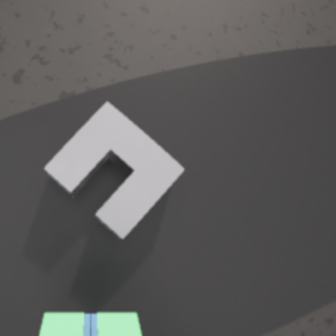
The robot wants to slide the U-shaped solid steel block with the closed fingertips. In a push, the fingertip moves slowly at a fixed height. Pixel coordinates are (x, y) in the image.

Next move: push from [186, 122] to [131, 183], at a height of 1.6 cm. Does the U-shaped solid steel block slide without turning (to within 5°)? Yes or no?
No
